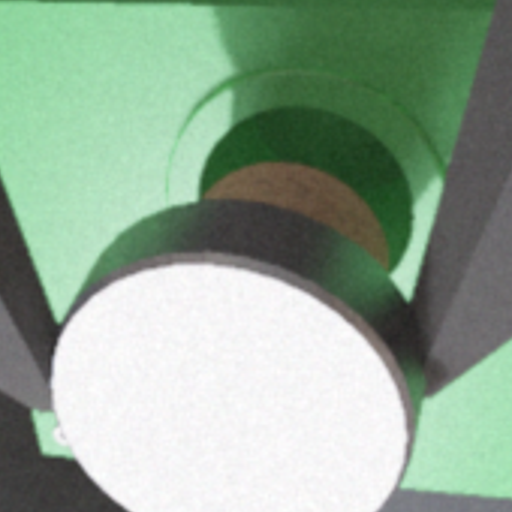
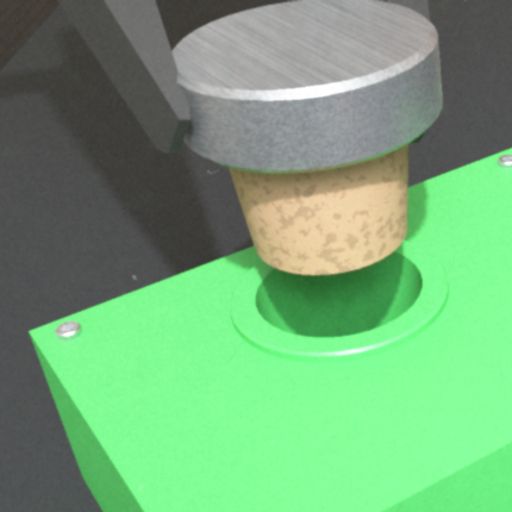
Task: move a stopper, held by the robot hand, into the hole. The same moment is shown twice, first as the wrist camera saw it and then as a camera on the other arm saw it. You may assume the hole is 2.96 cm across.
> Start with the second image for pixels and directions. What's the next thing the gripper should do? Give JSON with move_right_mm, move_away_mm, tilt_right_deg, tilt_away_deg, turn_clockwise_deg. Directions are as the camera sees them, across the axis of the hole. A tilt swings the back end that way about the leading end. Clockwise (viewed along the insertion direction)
{"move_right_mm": 0.0, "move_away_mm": 0.1, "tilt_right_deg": 0, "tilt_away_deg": 0, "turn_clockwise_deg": 0}
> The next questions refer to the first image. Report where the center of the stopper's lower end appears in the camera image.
(287, 257)
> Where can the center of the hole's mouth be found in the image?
(304, 212)
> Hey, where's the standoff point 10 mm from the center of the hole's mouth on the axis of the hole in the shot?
(289, 251)
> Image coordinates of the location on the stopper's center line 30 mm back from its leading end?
(233, 401)
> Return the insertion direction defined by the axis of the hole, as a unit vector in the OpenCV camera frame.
[0.21, -0.69, 0.69]
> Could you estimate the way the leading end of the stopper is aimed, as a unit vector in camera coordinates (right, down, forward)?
[0.21, -0.69, 0.69]
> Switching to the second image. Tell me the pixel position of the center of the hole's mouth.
(339, 288)
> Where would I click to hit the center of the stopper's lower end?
(331, 233)
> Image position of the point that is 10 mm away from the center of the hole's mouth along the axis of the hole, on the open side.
(331, 239)
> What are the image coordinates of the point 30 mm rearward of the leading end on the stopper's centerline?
(305, 64)
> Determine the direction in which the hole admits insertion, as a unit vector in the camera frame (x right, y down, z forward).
[0.07, 0.82, 0.57]
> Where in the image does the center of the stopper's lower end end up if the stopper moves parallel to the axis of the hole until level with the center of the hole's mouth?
(339, 288)
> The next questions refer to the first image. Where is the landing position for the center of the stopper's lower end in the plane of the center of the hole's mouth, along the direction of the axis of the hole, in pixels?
(304, 212)
